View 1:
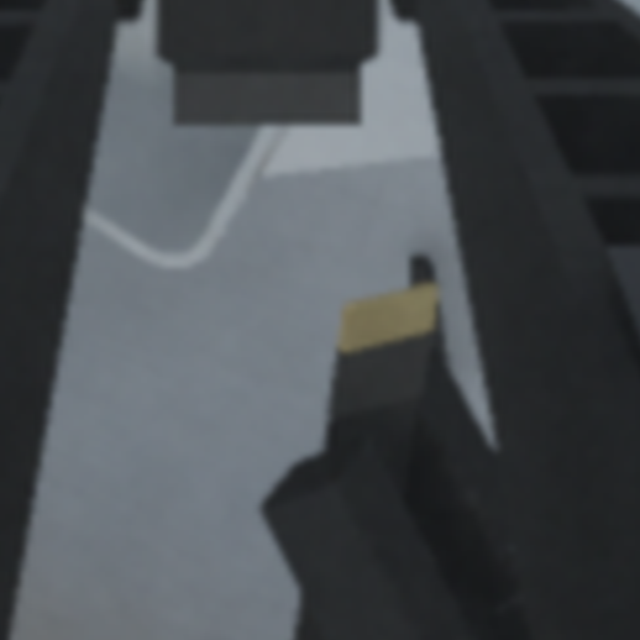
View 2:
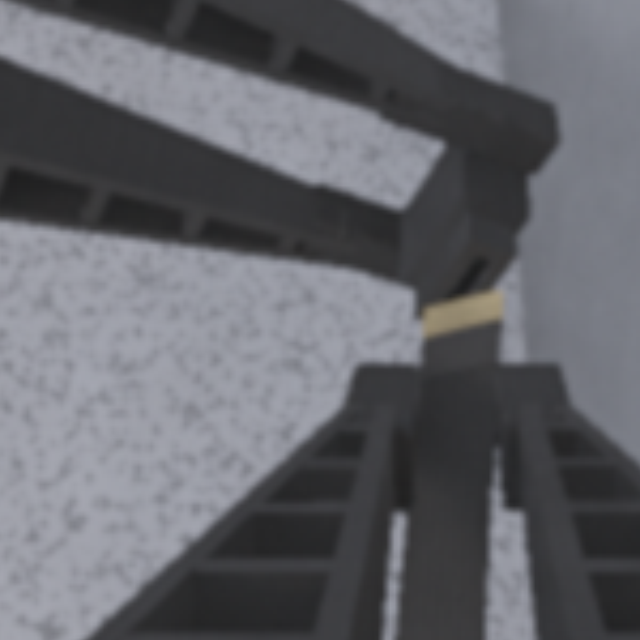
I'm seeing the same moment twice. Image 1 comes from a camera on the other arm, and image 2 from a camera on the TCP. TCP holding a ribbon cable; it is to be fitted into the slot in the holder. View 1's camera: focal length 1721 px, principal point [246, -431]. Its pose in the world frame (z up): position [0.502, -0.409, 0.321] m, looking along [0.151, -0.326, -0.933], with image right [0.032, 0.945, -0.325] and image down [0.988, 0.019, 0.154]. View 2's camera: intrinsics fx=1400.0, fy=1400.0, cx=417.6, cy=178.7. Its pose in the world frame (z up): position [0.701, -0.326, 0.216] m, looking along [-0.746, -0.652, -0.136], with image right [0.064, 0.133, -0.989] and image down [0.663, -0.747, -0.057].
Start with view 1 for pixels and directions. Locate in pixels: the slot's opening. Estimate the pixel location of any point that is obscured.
[267, 109]
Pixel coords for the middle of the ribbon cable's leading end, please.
[392, 294]
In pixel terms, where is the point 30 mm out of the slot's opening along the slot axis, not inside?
[269, 430]
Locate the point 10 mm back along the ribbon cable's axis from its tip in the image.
[375, 403]
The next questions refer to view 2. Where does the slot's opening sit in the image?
[464, 288]
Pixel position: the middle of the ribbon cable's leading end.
[464, 301]
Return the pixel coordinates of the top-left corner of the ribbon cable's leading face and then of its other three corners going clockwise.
[424, 309], [501, 289], [504, 293], [427, 313]
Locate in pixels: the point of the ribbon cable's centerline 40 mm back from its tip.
[439, 625]
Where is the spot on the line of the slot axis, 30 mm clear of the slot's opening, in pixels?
[467, 473]
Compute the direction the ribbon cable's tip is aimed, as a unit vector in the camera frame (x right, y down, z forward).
[0.08, -0.75, 0.66]
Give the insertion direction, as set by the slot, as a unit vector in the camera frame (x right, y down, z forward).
[0.01, -0.66, 0.75]
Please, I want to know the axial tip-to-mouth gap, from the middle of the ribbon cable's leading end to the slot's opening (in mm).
14 mm
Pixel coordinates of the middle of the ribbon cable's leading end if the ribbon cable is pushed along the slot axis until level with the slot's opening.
[462, 220]
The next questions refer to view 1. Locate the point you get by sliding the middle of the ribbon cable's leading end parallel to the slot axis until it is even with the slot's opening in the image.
[392, 135]
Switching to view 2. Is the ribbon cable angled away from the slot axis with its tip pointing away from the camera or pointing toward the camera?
Toward
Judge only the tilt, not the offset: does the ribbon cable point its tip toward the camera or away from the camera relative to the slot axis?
Toward
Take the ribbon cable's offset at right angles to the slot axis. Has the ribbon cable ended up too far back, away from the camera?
No
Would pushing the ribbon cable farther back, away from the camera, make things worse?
No
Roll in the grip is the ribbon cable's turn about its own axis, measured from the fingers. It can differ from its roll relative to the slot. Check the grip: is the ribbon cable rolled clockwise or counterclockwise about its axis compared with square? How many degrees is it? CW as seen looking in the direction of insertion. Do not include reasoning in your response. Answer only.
Counterclockwise, 27.2°
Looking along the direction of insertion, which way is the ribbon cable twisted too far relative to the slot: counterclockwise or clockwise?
clockwise
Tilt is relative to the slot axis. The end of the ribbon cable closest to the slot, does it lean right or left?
It leans right.
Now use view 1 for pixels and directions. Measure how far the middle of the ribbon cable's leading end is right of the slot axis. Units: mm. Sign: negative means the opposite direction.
11
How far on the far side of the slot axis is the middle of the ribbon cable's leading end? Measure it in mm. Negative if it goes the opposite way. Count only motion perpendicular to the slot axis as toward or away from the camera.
-5
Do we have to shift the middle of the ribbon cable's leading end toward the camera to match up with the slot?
No
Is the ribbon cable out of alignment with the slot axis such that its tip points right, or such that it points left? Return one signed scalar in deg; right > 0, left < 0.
8.6
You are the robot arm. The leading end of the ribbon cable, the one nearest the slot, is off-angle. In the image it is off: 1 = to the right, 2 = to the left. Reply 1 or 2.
1
